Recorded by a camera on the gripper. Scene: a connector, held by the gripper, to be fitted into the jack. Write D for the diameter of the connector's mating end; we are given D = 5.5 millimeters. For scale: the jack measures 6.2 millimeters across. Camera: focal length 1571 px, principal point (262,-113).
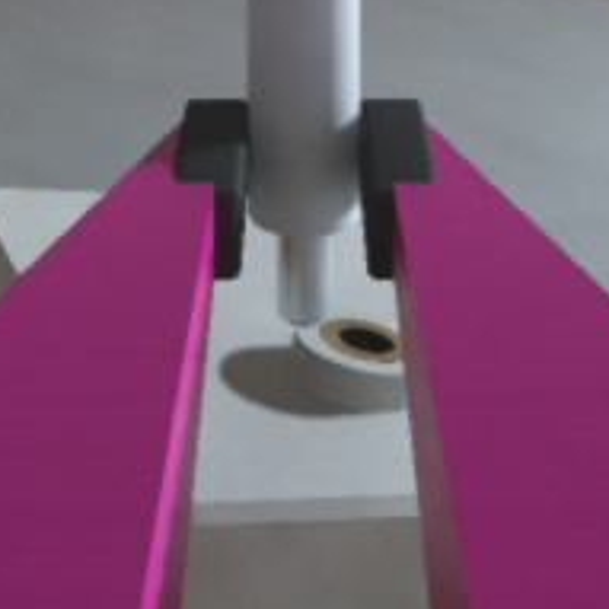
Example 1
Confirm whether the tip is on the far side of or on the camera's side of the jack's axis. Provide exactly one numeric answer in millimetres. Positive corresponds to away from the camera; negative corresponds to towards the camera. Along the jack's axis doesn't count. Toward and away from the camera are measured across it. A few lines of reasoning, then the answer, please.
Tip at (304,318), jack at (366,340)
Gap along the axis ≈ 4.8 mm
Pushed straight in, it lands at (295,363)
Its miss has a component of 38.1 px towards the camera
Scale that way ≈ 4.01 px/mm
Offset = 38.1 / 4.01 = 9.5 mm
Final answer: -9.5
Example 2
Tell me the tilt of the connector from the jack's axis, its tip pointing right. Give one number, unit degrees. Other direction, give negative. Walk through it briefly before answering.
Tip at (304,318)
30 mm back along its center line: (303,28)
If it were straight, that would be at (362,27)
The difference has a component of 57.0 px left
At about 10.42 px/mm, that's 57.0 / 10.42 = 5.5 mm
Its tail end leans asin(5.5 / 30) = 11° that way, so its tip points right
Final answer: 11
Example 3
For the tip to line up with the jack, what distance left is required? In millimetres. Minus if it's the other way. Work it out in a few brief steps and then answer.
Tip at (304,318), jack at (366,340)
Gap along the axis ≈ 4.8 mm
Pushed straight in, it lands at (295,363)
Its miss has a component of 65.1 px left
Scale that way ≈ 9.81 px/mm
Offset = 65.1 / 9.81 = 6.6 mm
Final answer: -6.6
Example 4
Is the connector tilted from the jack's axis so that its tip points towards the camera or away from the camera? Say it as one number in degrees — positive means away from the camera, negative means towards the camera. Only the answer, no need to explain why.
6
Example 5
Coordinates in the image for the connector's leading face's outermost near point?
(302,327)
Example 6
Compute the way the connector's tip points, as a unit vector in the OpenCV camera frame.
[0.01, 0.98, 0.21]
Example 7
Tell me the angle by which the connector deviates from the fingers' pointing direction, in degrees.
90
